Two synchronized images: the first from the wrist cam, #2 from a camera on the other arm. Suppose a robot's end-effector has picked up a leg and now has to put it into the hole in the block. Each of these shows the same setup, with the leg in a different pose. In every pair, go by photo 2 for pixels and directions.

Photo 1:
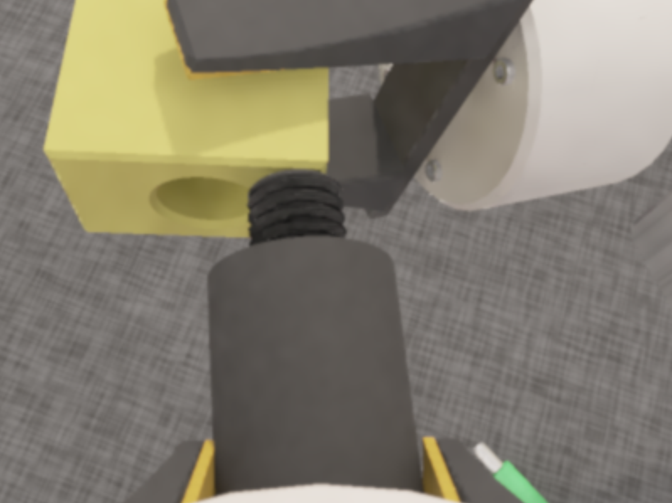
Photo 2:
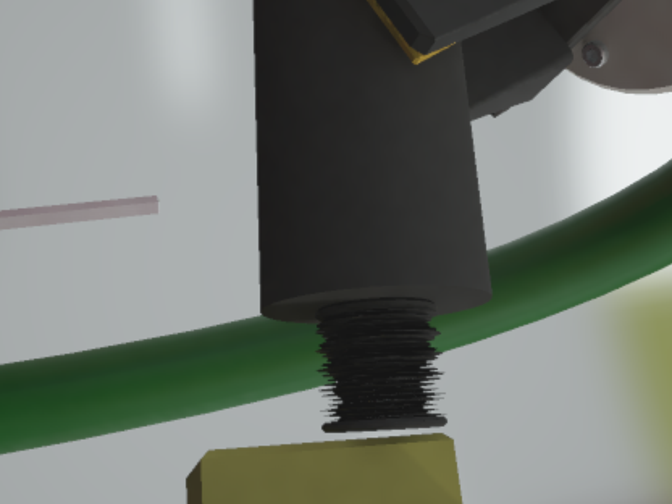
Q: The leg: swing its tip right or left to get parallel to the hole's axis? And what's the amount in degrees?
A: right, 2 degrees
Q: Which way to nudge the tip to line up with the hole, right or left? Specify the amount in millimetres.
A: left, 11.7 mm
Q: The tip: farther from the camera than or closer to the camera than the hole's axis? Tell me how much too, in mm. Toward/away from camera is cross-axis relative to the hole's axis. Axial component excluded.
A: closer, 12.7 mm
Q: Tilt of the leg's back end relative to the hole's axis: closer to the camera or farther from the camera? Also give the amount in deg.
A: closer, 5 degrees

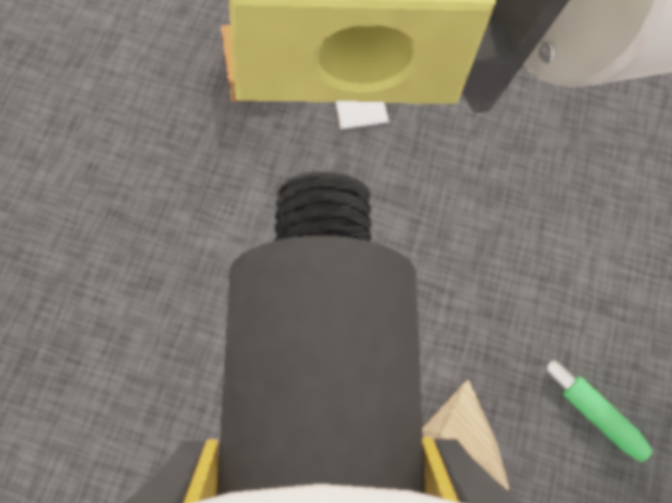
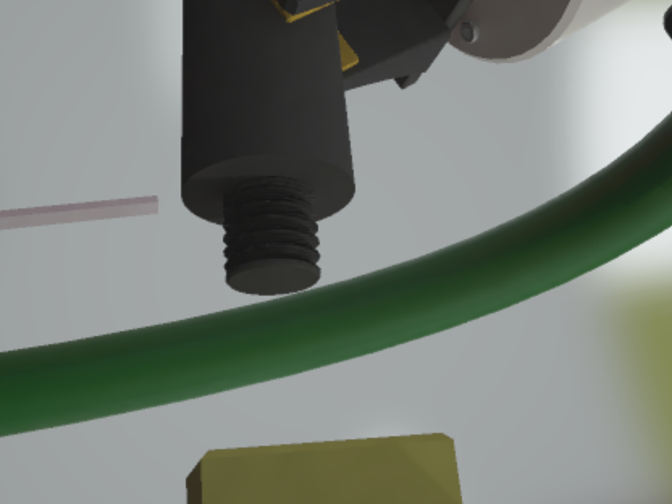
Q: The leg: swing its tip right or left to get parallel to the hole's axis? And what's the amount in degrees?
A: right, 1 degree
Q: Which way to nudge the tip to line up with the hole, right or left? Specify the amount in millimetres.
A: right, 1.5 mm
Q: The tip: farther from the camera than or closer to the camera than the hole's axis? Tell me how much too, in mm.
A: farther, 8.2 mm
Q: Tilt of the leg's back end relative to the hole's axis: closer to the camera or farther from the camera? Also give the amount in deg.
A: farther, 2 degrees
